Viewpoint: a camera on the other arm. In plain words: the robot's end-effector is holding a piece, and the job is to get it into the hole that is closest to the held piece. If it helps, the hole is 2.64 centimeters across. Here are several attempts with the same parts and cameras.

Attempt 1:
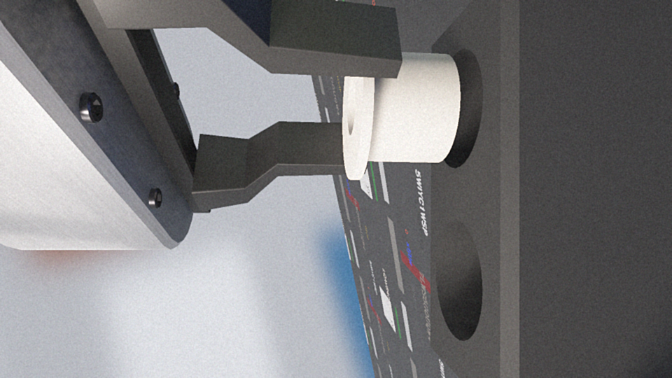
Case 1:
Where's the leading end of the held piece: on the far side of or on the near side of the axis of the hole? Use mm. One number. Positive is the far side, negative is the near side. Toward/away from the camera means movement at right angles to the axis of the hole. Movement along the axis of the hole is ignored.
0.0

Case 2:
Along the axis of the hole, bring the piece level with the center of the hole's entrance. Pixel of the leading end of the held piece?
(456, 110)

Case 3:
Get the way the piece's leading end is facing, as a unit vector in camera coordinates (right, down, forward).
[1.00, 0.01, 0.09]

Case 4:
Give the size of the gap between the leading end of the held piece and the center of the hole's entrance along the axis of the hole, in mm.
4.1 mm

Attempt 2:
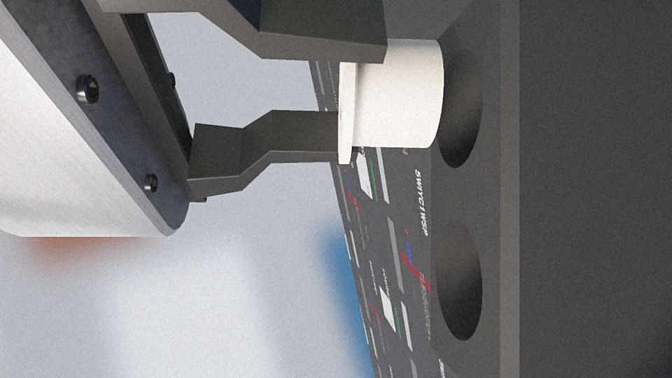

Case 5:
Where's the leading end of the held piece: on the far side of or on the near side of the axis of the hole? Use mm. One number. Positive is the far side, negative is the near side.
+2.2

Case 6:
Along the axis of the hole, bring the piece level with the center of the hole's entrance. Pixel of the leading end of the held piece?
(454, 96)

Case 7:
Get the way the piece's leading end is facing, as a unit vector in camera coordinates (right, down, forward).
[1.00, 0.02, 0.02]

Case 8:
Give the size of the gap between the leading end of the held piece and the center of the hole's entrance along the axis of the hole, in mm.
6.1 mm

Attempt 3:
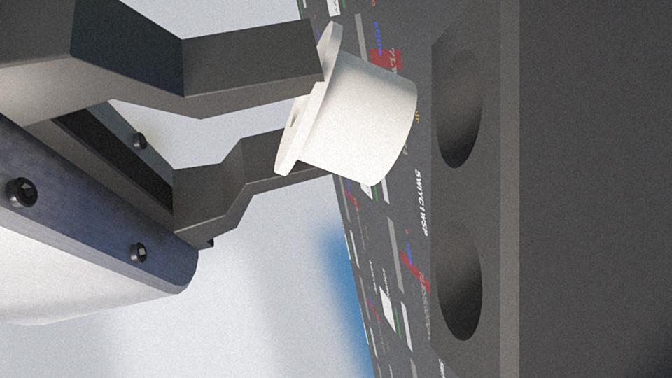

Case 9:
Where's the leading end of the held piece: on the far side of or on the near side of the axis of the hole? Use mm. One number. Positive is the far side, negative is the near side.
-3.7

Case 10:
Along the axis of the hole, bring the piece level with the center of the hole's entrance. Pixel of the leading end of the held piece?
(460, 135)

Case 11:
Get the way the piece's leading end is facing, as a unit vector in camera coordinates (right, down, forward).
[0.92, 0.33, 0.23]

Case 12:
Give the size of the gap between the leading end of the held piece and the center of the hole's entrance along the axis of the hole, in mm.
16.4 mm
